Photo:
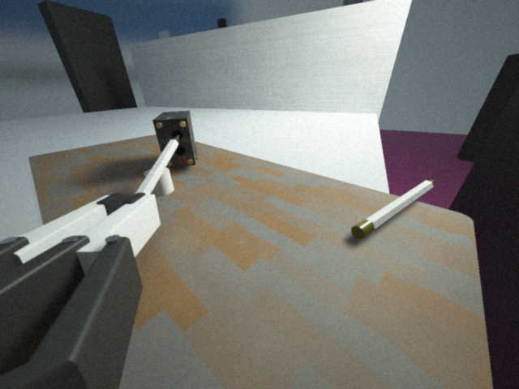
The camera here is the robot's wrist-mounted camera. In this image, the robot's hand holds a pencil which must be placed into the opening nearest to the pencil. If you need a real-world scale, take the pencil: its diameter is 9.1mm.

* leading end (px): (178, 135)
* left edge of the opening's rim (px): (171, 135)
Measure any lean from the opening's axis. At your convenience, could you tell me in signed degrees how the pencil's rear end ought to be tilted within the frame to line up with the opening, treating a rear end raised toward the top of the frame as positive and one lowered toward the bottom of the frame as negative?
+13°
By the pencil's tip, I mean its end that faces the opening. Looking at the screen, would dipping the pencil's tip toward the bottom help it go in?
Yes
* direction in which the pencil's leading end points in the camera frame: [-0.03, -0.66, 0.75]
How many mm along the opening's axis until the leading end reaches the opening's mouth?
Hard to tell when looking along the axis: probably 0 to 23 mm. A side view would settle it.
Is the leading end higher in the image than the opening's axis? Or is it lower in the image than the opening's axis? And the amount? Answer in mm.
higher, 0.3 mm
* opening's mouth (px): (177, 135)
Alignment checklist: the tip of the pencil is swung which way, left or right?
right
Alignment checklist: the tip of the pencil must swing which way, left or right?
left
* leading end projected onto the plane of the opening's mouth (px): (178, 134)
